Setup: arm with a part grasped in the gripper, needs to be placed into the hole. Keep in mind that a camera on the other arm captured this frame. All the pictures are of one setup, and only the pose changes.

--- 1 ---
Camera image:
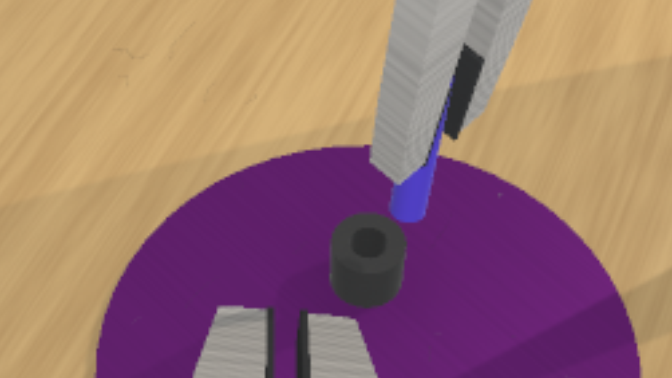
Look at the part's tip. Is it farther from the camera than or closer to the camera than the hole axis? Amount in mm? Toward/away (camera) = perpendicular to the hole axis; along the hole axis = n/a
Closer, 0.6 mm
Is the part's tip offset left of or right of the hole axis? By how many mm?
Right, 6.5 mm
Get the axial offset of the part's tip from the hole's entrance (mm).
12.0 mm

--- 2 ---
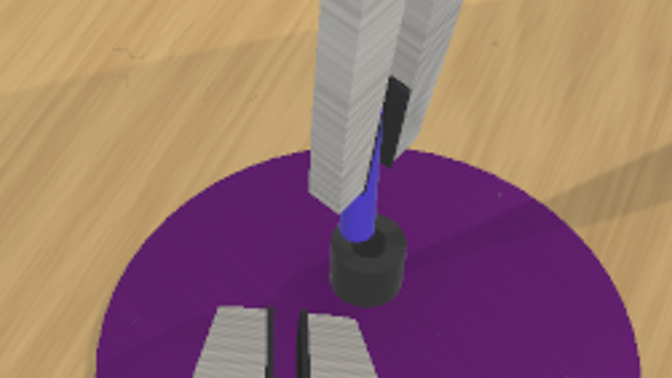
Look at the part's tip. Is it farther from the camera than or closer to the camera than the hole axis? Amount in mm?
Closer, 0.7 mm
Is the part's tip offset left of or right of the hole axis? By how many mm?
Left, 2.4 mm
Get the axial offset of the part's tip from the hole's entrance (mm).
5.3 mm

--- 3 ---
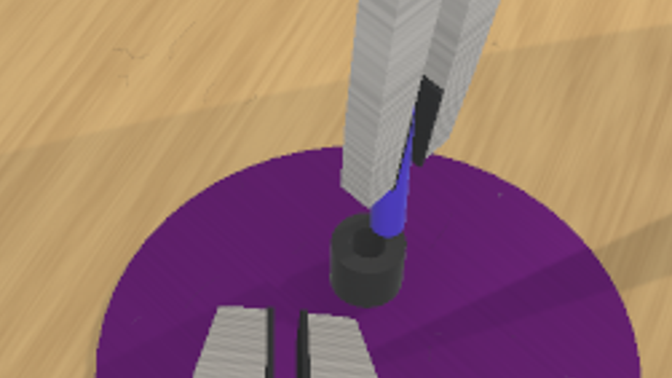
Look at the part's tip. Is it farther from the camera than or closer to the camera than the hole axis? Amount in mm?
Farther, 4.7 mm
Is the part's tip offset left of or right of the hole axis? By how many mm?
Right, 3.2 mm
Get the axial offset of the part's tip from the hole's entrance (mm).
0.4 mm

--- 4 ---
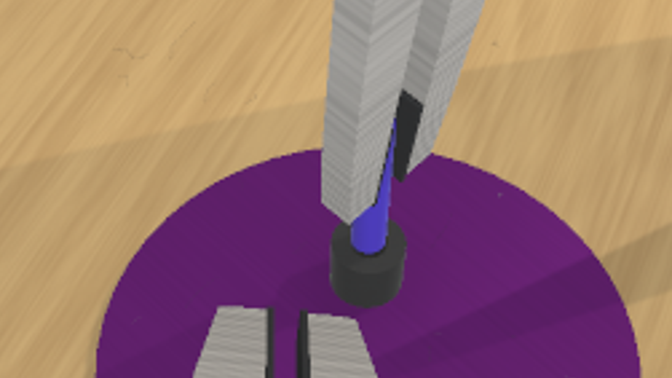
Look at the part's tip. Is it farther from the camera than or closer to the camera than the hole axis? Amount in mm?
0.0 mm
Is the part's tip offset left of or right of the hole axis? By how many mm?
Left, 0.1 mm
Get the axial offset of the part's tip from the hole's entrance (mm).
1.1 mm
